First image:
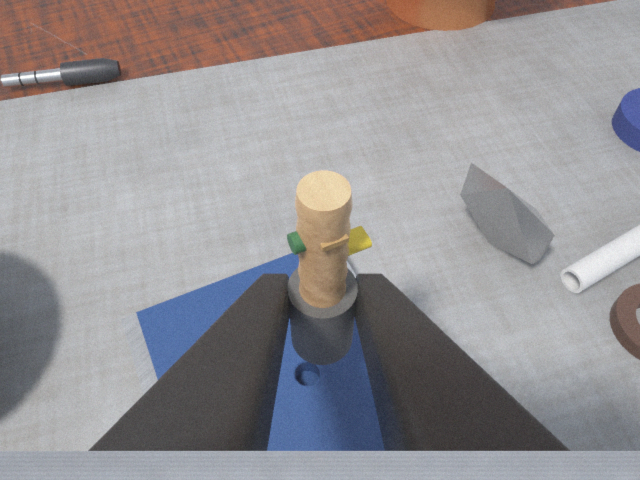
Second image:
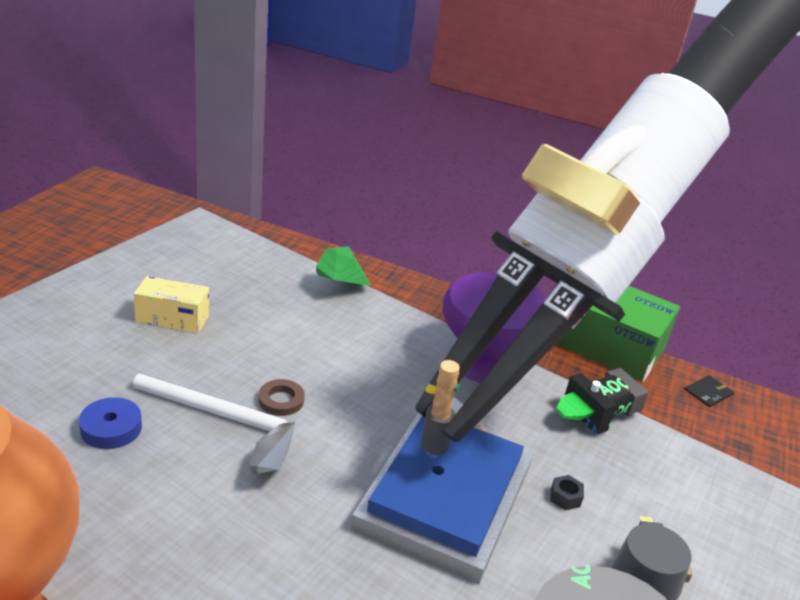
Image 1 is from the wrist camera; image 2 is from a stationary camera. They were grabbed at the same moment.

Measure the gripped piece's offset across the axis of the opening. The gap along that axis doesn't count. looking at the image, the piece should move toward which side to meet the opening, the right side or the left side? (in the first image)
the left side
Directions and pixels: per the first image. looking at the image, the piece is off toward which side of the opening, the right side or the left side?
the right side
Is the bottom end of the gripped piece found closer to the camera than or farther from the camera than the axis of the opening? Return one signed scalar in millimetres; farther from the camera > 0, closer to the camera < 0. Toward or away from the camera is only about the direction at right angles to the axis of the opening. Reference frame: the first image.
+2.5
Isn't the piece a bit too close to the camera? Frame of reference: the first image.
No
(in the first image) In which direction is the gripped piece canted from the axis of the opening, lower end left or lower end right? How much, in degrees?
0°
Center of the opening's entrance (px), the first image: (307, 373)
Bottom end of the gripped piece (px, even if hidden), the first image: (321, 347)
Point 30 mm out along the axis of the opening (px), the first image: (305, 325)
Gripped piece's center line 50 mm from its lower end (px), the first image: (323, 244)
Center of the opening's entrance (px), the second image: (438, 469)
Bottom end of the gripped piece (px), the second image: (433, 453)
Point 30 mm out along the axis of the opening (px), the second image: (445, 433)
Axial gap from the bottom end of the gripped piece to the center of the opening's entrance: 11.9 mm
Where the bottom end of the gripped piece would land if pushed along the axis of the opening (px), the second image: (430, 467)
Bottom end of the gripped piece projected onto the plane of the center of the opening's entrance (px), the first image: (321, 365)
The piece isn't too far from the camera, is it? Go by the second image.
Yes, it is.
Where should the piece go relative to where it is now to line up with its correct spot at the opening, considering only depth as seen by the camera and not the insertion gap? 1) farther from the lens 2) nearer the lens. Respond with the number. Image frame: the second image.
2
